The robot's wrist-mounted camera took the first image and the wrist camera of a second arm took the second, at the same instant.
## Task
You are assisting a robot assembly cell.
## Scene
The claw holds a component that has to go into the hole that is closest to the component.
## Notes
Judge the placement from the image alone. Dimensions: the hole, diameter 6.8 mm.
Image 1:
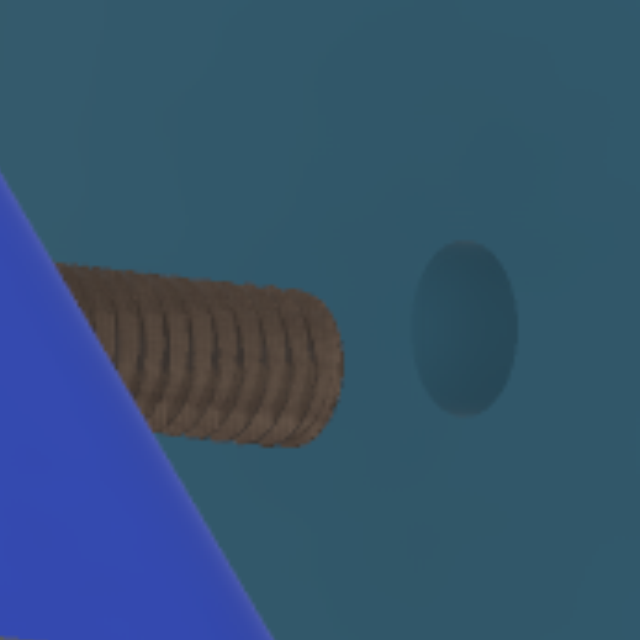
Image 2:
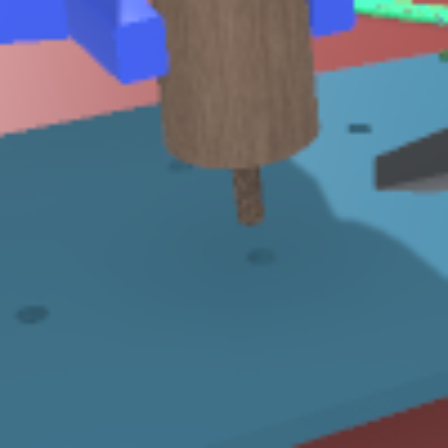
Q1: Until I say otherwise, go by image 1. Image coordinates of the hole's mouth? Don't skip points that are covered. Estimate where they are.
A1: (462, 328)
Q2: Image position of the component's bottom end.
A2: (299, 370)
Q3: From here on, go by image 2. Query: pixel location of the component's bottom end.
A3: (251, 218)
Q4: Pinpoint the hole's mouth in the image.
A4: (261, 256)
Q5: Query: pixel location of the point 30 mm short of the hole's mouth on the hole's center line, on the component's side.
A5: (257, 130)
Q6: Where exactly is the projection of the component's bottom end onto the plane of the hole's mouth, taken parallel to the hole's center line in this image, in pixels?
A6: (252, 251)
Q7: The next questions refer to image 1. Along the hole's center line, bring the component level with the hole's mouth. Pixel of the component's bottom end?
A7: (503, 378)
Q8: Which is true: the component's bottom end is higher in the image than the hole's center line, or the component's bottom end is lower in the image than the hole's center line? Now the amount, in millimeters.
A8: 1.8 mm lower
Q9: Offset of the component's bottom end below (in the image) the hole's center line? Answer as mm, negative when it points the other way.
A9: 1.8
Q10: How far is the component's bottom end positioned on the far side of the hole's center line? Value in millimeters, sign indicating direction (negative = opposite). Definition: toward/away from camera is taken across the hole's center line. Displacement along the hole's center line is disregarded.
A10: -2.5
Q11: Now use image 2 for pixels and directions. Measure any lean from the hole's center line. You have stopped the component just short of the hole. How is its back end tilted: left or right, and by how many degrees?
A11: Left, 3°
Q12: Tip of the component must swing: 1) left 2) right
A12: 1
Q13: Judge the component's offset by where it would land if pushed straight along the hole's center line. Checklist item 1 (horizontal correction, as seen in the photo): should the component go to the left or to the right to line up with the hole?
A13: Right
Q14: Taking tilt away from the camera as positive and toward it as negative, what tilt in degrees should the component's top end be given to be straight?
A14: +3°
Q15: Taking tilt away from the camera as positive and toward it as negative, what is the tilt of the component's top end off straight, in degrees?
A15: -3°
